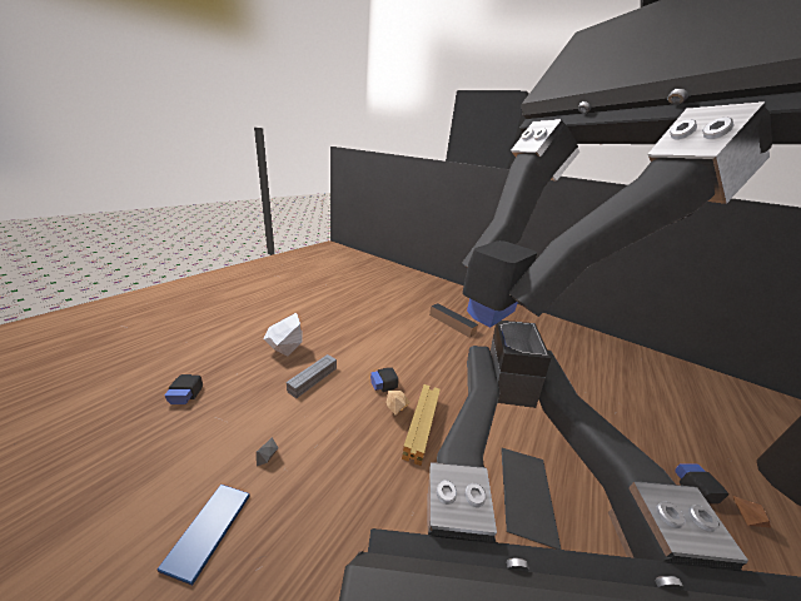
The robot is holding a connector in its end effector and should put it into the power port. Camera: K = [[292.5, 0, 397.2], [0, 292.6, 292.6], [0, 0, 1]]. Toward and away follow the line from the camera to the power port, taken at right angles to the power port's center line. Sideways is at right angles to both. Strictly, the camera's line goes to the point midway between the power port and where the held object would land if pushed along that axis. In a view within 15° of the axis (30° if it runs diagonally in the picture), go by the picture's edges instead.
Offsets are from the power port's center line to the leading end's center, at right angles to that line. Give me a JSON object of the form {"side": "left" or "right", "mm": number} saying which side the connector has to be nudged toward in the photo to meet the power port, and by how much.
{"side": "right", "mm": 14.7}
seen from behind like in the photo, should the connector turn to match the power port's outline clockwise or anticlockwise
anticlockwise
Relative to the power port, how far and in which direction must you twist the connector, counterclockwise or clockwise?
Twist it 37° counterclockwise.
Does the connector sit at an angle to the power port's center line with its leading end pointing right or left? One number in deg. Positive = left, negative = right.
4
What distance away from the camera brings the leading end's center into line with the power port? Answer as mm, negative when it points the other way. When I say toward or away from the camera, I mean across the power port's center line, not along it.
-3.5
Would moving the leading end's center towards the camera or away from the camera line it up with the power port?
towards
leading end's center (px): (489, 312)
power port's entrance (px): (521, 336)
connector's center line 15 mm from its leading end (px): (497, 282)
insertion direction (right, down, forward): [-0.01, 0.89, 0.45]
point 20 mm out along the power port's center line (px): (531, 294)
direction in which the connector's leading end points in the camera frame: [-0.08, 0.88, 0.47]
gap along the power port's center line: 6.3 mm
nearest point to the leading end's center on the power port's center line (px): (524, 324)
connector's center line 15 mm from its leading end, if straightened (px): (494, 282)
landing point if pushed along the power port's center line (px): (487, 324)
